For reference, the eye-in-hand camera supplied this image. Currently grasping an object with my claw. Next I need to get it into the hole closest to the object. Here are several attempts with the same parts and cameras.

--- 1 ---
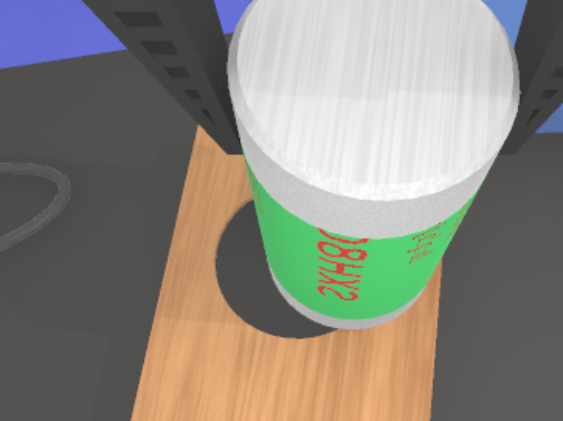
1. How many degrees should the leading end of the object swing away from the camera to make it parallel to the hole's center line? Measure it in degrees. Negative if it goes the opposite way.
0
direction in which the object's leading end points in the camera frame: [-0.09, 0.29, 0.95]

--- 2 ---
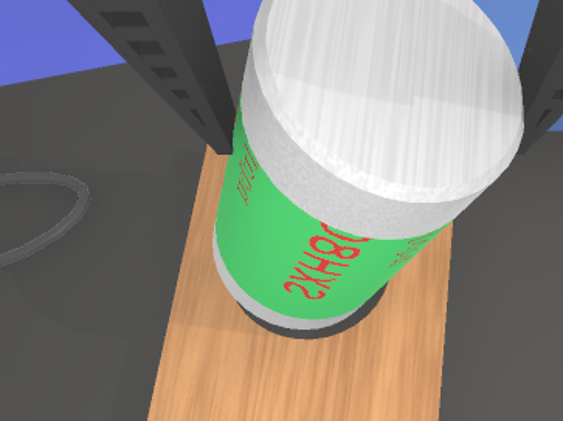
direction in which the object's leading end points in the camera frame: [-0.32, 0.29, 0.90]

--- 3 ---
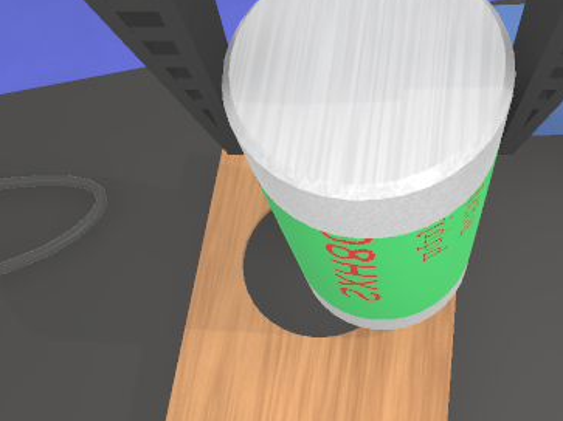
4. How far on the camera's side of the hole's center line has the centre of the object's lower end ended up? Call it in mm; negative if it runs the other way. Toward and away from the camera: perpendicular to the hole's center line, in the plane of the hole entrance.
4
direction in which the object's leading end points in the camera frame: [0.06, 0.29, 0.95]

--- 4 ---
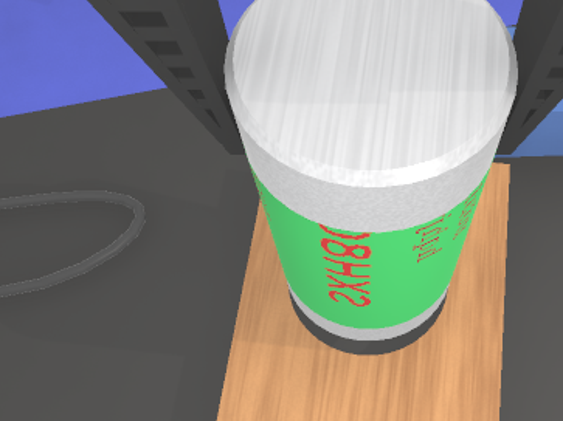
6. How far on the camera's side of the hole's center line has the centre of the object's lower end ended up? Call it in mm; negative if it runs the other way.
0
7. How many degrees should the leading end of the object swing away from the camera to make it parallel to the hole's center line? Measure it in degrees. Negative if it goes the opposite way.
2
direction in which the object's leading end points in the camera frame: [-0.01, 0.35, 0.94]

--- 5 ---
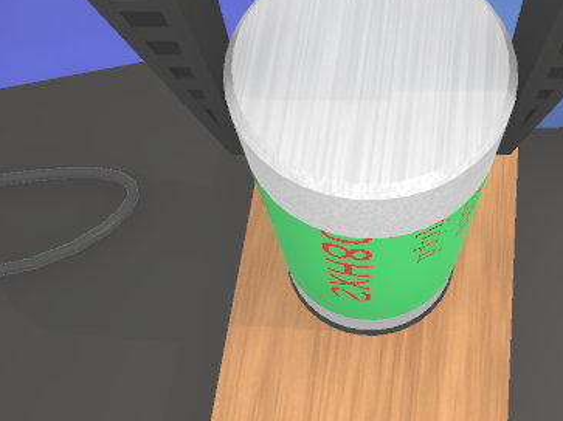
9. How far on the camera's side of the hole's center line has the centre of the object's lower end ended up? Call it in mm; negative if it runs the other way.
0
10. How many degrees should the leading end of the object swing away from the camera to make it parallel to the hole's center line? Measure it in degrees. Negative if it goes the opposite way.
0
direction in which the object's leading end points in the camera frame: [0.00, 0.29, 0.96]

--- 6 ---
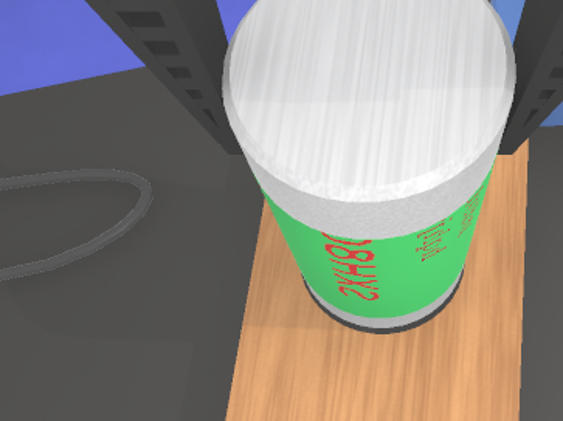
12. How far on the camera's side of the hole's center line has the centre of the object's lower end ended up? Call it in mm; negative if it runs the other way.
0
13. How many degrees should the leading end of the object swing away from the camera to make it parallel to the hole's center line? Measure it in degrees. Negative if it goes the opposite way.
0
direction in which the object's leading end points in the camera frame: [0.05, 0.28, 0.96]
